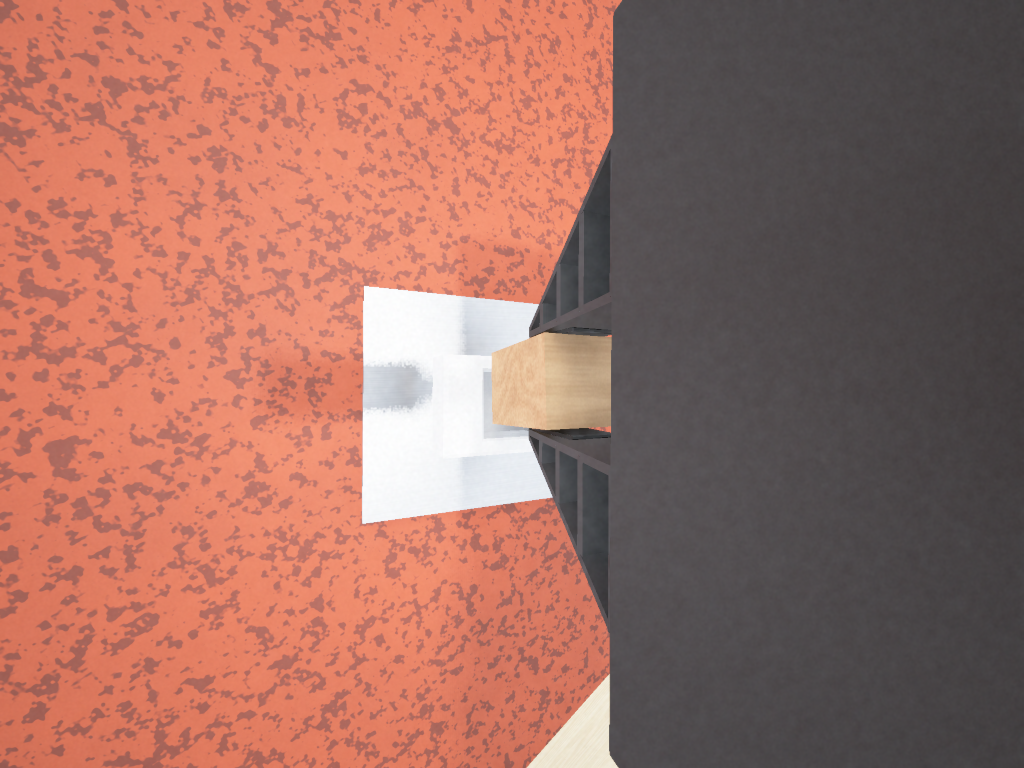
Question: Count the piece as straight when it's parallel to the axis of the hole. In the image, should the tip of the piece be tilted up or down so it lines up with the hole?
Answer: up
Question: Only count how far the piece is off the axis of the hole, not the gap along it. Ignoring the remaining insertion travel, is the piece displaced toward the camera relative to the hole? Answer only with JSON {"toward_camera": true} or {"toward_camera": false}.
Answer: {"toward_camera": true}
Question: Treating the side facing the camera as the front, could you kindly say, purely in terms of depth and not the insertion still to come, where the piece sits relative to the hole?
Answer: In front of it
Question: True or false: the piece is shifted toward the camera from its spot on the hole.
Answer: True
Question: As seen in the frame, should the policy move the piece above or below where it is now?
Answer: Below
